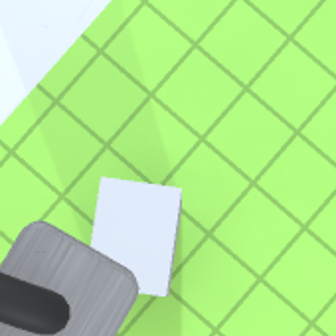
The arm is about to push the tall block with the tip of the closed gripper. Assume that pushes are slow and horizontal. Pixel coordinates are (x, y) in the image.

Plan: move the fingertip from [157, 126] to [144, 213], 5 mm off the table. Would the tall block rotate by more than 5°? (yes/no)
no

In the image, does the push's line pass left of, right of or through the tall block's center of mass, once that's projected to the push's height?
Through it

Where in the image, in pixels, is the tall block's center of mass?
[137, 241]

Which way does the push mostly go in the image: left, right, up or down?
down
